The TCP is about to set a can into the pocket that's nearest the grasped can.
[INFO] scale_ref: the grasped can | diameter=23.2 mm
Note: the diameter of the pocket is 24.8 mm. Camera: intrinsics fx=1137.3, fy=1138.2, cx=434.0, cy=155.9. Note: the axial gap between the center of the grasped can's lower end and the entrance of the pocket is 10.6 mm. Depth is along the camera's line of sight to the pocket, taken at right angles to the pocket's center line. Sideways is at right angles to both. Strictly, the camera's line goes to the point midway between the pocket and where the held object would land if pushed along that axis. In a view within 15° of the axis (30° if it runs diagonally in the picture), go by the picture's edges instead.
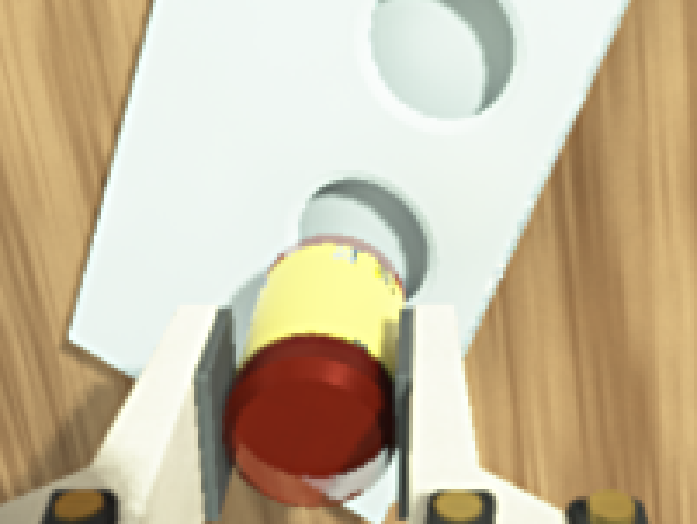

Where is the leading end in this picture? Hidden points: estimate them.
(334, 293)
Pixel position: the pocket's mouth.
(359, 248)
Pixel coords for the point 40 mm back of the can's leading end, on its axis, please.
(309, 432)
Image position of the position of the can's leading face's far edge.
(298, 332)
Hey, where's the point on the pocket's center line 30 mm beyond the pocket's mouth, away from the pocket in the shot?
(275, 327)
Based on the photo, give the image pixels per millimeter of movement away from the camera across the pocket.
4.8
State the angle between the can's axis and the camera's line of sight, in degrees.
27.5 degrees
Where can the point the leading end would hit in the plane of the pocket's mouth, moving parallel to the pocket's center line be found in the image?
(361, 267)
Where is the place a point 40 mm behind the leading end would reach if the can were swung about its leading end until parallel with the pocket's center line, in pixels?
(203, 421)
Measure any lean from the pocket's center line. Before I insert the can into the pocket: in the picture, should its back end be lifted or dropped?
Lifted
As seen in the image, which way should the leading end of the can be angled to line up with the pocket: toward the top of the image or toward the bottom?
bottom
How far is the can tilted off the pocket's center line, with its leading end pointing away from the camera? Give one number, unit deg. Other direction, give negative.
14.7
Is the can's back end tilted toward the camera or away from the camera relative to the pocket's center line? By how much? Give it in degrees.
toward, 14.7 degrees
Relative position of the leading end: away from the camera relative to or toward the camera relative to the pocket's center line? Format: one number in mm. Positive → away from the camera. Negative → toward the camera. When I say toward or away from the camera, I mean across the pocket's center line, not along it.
2
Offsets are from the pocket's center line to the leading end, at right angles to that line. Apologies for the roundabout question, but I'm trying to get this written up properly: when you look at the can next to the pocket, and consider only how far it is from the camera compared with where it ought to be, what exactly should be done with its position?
Move it closer to the camera
